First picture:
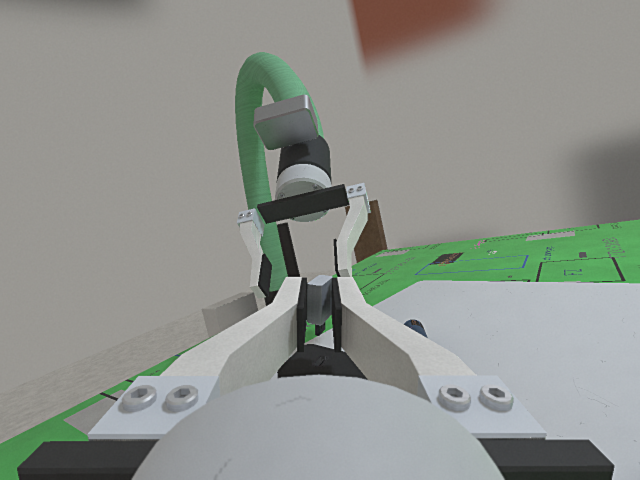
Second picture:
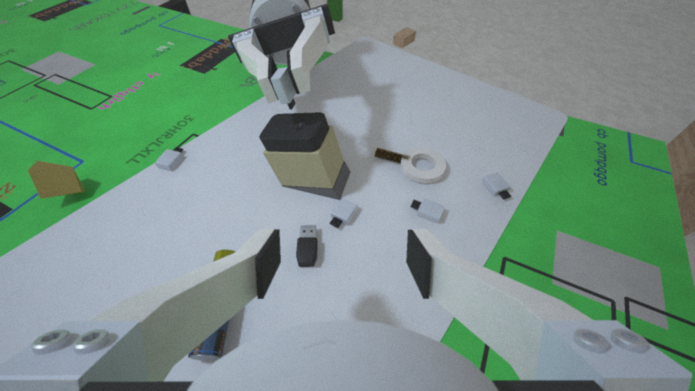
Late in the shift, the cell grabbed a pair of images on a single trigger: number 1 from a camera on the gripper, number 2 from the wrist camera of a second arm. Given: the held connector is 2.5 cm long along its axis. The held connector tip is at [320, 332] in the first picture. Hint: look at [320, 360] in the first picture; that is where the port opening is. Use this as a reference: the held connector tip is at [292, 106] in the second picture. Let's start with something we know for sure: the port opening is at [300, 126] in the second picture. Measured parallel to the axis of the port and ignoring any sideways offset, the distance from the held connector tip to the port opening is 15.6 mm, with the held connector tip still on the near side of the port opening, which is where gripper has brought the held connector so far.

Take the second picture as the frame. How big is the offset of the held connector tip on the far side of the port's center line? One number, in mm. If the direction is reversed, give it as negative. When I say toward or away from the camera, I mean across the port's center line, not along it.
2.0
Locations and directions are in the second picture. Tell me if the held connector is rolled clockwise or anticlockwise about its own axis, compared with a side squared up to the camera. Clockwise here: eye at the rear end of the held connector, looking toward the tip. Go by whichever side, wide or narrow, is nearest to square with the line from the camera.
Clockwise
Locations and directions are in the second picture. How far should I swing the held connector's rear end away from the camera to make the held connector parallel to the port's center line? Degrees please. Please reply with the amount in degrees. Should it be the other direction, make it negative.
-0.6
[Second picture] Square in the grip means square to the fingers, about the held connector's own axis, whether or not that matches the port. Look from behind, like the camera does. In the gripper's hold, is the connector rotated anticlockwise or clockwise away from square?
It's rotated clockwise by 23.0 degrees.
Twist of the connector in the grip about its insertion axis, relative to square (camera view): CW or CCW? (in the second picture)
CW
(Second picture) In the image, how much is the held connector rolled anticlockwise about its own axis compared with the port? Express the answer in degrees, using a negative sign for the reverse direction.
2.8
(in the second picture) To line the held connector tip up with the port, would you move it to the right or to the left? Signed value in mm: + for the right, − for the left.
-0.7
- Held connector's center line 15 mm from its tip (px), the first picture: [320, 301]
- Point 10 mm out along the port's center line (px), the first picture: [321, 341]
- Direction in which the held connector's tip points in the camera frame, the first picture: [-0.01, 0.98, 0.21]
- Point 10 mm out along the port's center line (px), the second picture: [295, 114]
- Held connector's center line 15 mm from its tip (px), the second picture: [284, 87]
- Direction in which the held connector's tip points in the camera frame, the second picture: [0.23, 0.66, 0.72]
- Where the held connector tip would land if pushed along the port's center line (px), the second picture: [300, 124]
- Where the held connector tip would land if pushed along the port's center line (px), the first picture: [320, 363]
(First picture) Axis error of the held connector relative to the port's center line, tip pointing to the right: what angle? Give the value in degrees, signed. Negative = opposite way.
0.3
